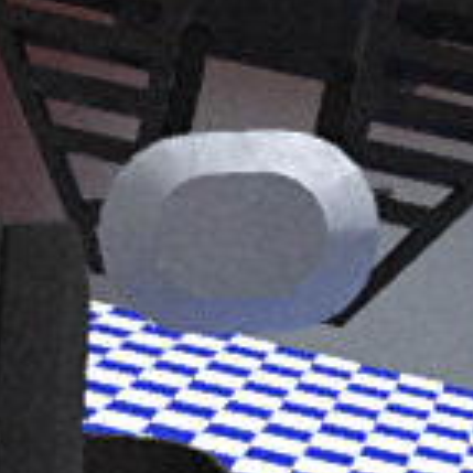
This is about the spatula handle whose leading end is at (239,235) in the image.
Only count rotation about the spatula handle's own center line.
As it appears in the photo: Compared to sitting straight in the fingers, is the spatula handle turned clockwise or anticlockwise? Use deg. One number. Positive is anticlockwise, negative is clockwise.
15

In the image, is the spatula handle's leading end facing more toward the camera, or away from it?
toward
